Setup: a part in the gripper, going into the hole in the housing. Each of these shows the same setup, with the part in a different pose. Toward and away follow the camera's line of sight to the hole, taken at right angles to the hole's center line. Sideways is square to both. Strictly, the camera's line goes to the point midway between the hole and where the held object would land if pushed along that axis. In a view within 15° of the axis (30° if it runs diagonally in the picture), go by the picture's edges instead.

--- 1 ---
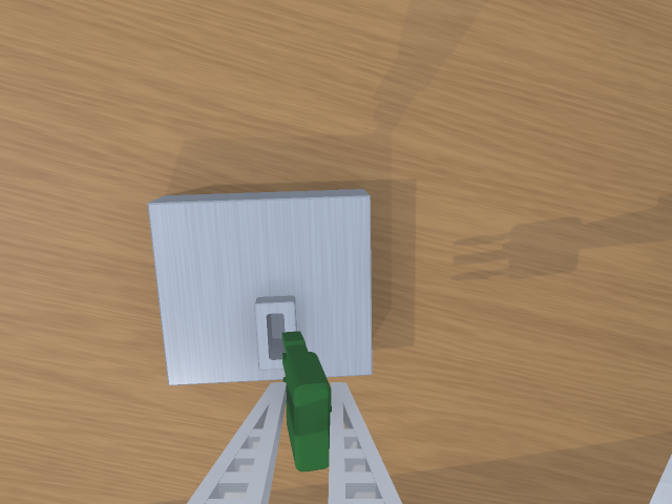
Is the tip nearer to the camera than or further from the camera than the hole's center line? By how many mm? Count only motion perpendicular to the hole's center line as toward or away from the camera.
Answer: 12 mm nearer

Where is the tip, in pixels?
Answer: [291, 357]

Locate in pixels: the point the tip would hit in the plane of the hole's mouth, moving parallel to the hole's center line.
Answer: [294, 310]

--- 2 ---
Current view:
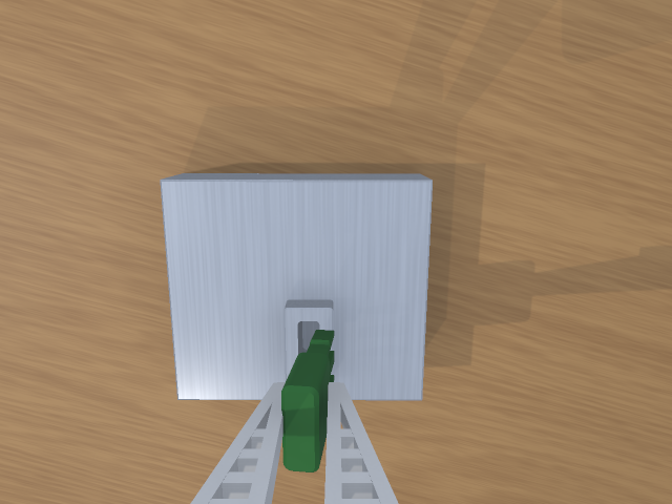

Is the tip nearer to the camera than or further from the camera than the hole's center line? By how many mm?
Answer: 2 mm nearer

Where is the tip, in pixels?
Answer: [325, 355]

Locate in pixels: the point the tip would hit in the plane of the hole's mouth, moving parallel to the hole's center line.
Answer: [325, 346]

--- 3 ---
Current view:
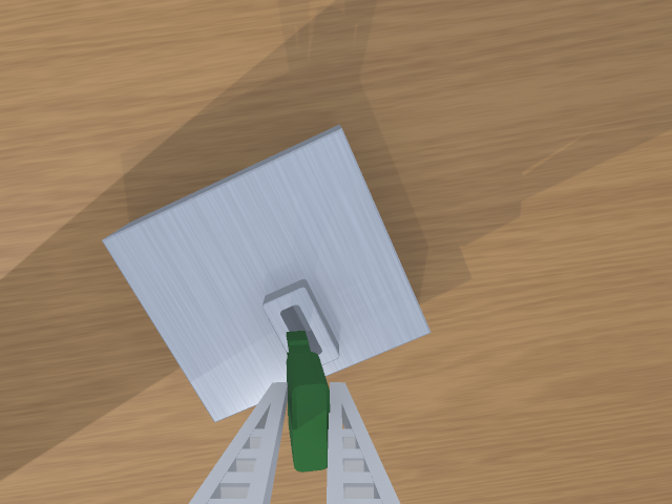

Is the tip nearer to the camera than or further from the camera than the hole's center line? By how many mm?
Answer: 3 mm further

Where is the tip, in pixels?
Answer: [296, 356]

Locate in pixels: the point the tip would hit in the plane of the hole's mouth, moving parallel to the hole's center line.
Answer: [298, 339]

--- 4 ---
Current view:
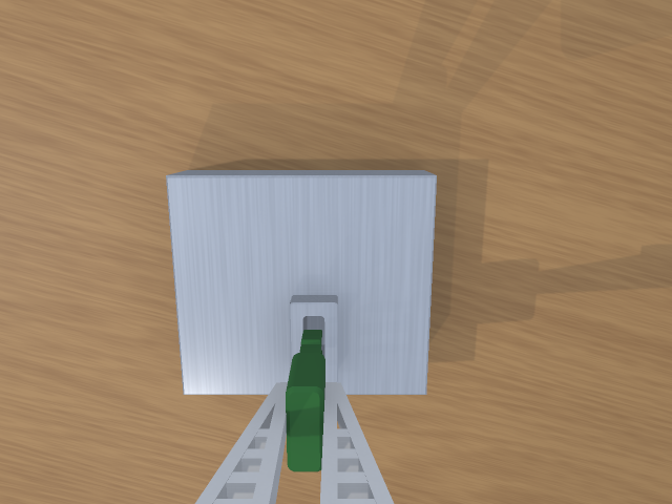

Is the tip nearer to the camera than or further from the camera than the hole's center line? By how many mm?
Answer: 0 mm

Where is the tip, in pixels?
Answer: [313, 354]

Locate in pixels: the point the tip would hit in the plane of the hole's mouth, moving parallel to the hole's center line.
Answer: [314, 344]

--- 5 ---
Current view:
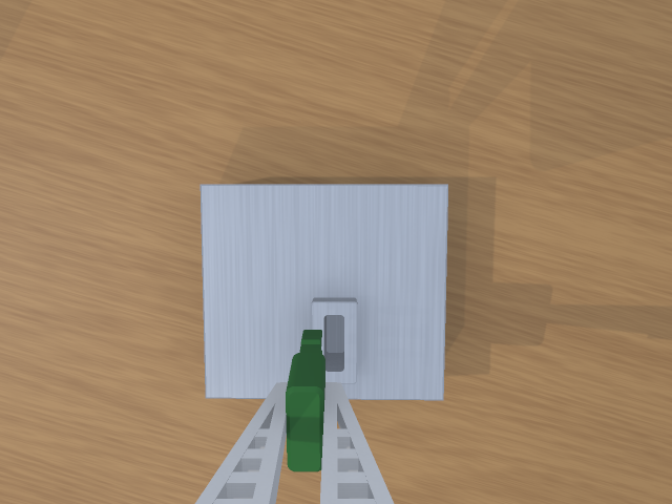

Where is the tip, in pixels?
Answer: [313, 354]

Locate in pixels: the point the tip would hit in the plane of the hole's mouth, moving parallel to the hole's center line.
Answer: [315, 342]

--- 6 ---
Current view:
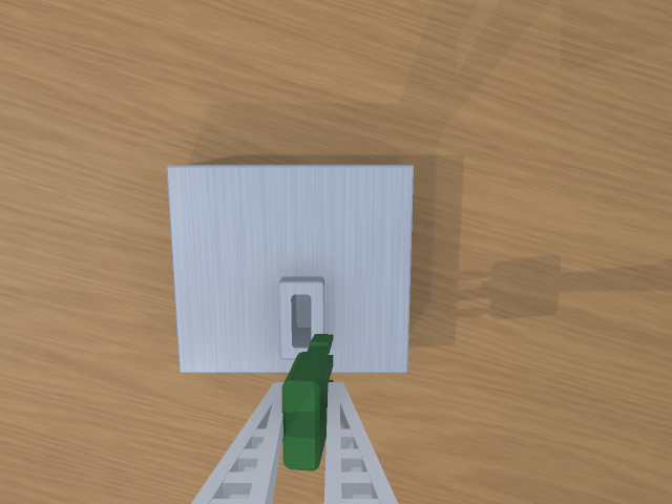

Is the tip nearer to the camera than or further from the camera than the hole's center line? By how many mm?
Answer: 4 mm further

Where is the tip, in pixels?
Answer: [323, 359]

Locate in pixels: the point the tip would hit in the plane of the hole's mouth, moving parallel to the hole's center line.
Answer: [325, 335]

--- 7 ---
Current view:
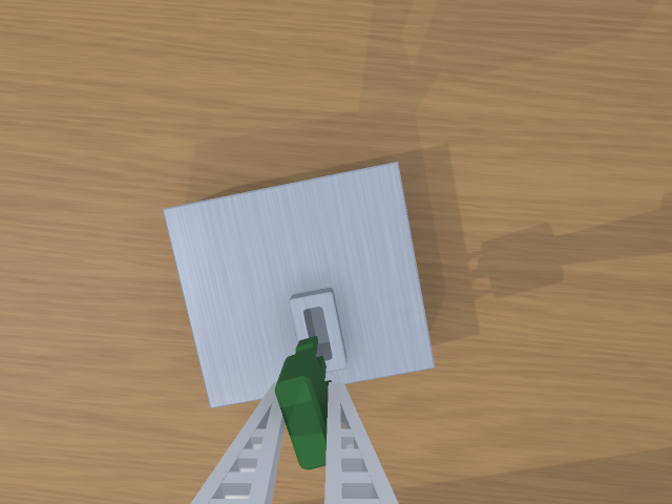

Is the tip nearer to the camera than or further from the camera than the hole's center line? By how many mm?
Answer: 3 mm further

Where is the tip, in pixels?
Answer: [315, 363]

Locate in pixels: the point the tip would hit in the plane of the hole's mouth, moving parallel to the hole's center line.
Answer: [319, 342]

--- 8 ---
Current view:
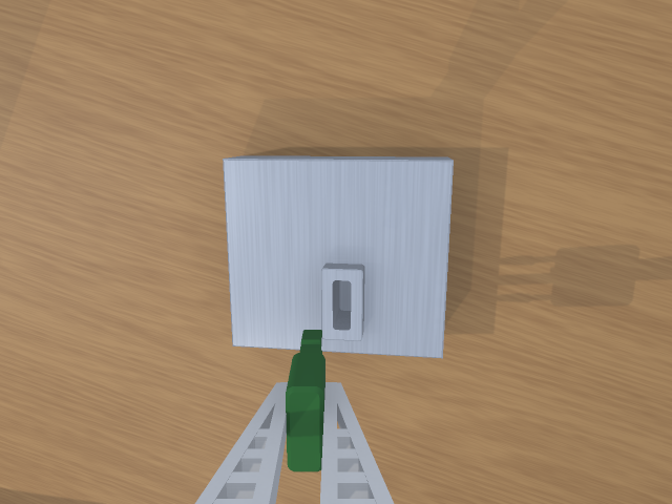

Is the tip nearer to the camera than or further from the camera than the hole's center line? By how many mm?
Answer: 5 mm further

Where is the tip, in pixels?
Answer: [313, 354]

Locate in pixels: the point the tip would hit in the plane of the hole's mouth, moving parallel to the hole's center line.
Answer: [329, 314]
